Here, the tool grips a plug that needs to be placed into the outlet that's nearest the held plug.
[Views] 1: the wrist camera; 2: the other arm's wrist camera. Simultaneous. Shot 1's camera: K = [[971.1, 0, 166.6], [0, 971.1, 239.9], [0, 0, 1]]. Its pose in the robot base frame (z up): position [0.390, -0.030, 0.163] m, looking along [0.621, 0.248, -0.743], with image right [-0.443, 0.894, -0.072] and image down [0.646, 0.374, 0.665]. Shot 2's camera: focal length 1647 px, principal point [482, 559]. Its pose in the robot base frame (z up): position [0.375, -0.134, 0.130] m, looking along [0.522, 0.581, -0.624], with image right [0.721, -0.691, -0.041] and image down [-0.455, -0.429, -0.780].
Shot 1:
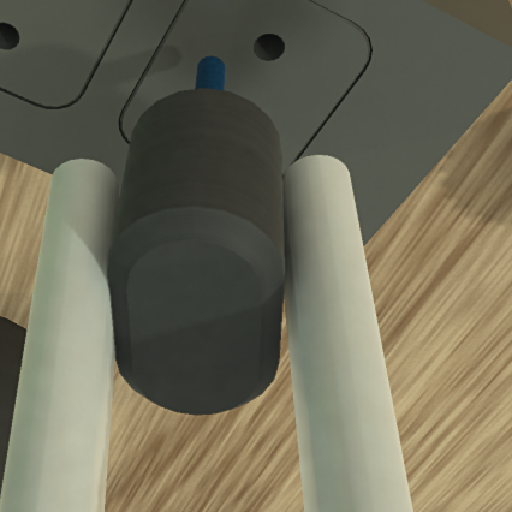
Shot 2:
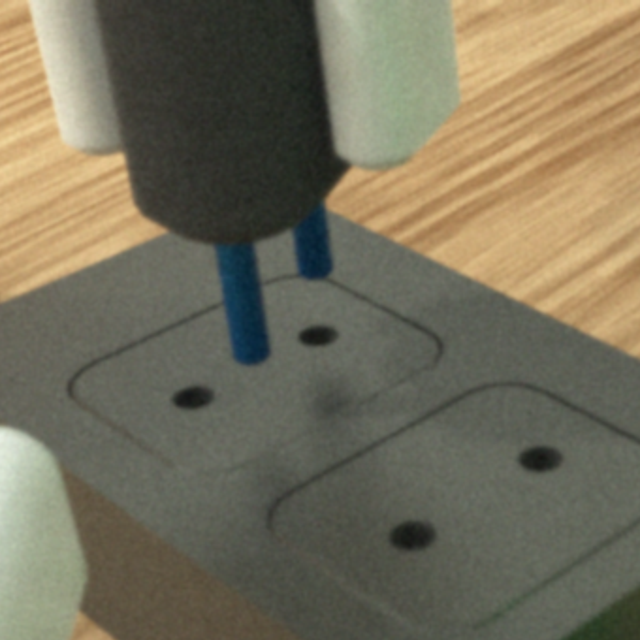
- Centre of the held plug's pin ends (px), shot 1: [211, 118]
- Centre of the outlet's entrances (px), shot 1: [240, 91]
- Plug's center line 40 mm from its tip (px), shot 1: [198, 285]
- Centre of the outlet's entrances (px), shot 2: [257, 366]
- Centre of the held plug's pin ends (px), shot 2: [285, 314]
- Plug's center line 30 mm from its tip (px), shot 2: [250, 71]
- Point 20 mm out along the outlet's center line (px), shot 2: [235, 215]
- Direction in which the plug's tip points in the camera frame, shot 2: [0.05, 0.76, 0.65]
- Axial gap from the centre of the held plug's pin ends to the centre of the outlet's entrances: 8 mm
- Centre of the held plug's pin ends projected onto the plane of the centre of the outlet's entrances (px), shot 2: [292, 369]
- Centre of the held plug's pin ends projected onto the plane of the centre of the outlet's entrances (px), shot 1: [213, 92]
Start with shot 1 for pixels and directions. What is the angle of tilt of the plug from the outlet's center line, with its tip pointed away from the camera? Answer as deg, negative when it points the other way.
2
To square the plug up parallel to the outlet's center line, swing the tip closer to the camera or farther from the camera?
Closer
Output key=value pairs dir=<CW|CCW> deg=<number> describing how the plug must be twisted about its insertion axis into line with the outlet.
dir=CW deg=28
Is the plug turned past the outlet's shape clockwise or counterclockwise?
counterclockwise
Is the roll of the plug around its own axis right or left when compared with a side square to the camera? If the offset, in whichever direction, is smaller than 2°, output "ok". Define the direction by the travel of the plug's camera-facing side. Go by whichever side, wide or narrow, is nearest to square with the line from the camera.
Left
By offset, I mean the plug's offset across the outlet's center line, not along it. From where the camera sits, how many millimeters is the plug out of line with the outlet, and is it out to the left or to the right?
5 mm, to the left
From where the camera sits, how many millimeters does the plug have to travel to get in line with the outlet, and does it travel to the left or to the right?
5 mm, to the right
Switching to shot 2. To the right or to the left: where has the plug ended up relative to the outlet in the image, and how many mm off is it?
To the right, 4 mm
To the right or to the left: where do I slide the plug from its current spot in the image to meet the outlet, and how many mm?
To the left, 4 mm
